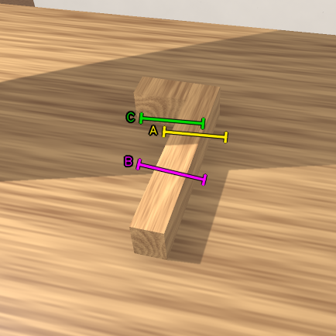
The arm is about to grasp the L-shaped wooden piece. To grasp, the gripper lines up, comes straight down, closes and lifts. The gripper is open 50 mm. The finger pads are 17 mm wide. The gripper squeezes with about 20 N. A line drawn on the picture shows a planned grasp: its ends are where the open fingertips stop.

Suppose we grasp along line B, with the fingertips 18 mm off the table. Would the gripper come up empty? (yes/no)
no
